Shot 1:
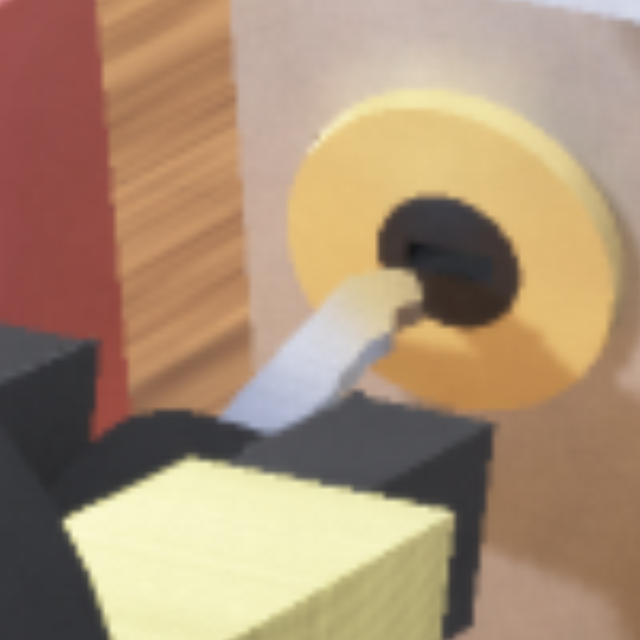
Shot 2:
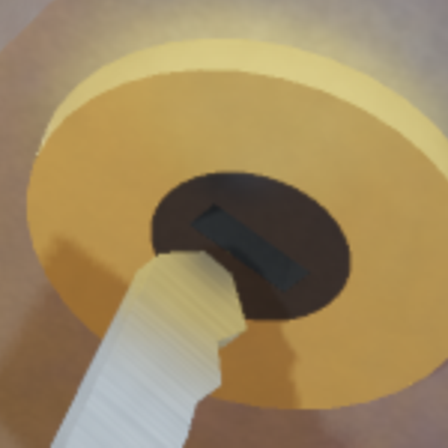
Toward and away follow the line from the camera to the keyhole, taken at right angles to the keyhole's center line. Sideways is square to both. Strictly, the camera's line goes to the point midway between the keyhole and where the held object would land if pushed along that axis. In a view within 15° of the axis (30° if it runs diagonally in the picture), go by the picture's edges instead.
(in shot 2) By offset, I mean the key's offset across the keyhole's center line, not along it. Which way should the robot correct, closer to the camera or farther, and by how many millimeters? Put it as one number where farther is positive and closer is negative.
+1.3 mm
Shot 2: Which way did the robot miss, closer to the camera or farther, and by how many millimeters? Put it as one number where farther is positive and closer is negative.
-1.3 mm
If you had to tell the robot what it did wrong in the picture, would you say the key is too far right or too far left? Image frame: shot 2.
I'd say it's too far left.
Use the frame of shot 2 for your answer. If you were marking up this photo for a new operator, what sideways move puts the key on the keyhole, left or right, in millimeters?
Right, 2.4 mm
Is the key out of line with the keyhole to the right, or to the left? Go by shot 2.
left
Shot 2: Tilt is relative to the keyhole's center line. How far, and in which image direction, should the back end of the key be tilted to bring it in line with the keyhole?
7° to the right
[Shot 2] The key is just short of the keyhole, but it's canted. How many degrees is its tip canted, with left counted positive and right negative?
-7°
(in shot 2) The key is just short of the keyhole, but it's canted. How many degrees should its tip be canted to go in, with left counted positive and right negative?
+7°
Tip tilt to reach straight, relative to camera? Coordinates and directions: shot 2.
3° toward the camera.
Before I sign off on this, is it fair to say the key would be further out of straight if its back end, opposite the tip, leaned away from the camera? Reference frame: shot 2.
No
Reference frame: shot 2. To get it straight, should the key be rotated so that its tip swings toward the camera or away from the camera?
Toward the camera
